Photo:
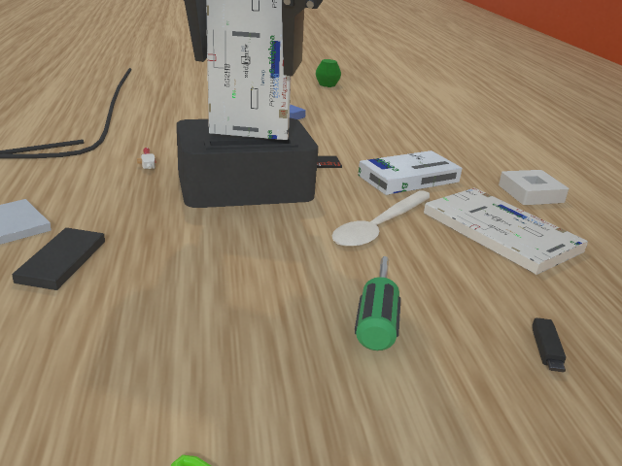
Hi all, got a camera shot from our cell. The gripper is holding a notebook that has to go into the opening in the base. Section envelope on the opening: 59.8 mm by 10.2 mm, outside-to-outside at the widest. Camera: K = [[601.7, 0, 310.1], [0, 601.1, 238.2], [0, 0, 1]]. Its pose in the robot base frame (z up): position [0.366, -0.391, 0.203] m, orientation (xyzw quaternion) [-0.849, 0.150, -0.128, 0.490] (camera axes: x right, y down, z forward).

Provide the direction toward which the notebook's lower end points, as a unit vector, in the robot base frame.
[0.00, -0.04, -1.00]
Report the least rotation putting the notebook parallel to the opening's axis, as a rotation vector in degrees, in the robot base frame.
[2, 0, 0]
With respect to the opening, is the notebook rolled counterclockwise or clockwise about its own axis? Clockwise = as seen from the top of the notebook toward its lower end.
clockwise
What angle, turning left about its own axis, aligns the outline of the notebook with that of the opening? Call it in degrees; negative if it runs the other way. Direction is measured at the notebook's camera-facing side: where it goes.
-21
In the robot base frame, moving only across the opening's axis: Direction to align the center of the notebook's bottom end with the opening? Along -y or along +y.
-y
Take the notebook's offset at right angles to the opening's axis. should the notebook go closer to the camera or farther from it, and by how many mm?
closer to the camera, 6.8 mm
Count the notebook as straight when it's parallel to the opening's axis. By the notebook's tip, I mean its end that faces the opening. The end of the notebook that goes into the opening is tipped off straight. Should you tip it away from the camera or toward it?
away
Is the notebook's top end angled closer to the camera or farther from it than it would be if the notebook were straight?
It's angled farther from the camera.
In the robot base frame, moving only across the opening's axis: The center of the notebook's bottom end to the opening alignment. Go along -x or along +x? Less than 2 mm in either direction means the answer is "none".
none
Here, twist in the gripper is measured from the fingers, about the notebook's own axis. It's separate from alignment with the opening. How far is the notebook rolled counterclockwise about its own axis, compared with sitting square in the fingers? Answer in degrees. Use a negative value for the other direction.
10
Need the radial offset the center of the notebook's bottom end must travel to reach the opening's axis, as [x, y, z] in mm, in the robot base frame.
[-0.5, -7.0, 0.0]
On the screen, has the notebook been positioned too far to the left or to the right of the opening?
It has been positioned too far to the left.
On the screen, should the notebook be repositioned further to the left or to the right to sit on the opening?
It should be repositioned further to the right.
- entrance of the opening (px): [250, 142]
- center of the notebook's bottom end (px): [248, 134]
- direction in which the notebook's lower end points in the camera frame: [-0.06, 0.89, 0.46]
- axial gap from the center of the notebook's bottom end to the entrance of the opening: 3.2 mm
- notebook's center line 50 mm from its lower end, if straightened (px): [250, 67]
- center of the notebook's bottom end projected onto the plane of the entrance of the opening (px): [248, 138]
